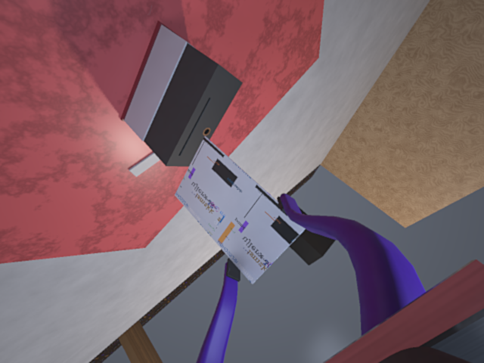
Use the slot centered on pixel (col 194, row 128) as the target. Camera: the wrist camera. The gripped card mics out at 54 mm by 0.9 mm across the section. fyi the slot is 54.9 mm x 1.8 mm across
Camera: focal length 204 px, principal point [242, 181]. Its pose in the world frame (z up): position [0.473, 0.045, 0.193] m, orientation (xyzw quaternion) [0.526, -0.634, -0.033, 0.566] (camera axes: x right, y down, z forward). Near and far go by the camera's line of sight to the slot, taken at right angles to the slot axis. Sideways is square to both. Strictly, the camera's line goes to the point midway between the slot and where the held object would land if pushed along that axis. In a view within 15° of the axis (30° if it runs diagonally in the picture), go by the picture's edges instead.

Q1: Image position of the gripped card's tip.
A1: [188, 167]

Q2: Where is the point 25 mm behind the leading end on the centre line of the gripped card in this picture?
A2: [210, 190]

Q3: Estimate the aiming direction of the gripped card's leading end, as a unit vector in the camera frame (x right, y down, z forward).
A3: [-0.69, -0.64, 0.34]

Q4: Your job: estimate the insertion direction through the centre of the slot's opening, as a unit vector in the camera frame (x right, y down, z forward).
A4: [-0.68, -0.64, 0.36]

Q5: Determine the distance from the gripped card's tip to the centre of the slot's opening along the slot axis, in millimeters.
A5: 29

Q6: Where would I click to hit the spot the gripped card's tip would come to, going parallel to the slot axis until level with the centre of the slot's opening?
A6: [167, 144]

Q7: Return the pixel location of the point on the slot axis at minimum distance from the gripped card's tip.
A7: [216, 148]

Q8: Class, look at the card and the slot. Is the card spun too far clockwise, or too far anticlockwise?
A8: anticlockwise

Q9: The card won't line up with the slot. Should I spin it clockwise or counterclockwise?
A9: Spin it 4° clockwise.

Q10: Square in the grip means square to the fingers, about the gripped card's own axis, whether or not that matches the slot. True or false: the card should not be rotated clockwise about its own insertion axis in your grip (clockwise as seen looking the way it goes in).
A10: False

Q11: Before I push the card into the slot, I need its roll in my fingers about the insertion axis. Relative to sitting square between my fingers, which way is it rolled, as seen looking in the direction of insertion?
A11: Counterclockwise

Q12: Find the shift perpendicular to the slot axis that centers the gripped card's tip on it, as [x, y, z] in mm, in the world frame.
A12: [6.5, -25.0, 0.0]

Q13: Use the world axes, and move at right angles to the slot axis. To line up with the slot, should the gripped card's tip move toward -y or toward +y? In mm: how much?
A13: 25 mm -y

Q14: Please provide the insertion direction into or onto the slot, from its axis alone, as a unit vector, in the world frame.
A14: [0.00, 0.00, -1.00]

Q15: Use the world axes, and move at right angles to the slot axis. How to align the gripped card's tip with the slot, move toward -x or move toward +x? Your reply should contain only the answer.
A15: +x

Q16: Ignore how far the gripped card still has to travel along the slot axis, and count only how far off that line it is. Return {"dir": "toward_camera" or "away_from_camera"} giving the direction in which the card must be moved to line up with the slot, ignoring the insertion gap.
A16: {"dir": "away_from_camera"}

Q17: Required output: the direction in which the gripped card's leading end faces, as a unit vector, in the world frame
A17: [0.02, 0.01, -1.00]

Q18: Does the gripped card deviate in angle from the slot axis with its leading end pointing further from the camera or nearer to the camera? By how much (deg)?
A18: 1 deg nearer
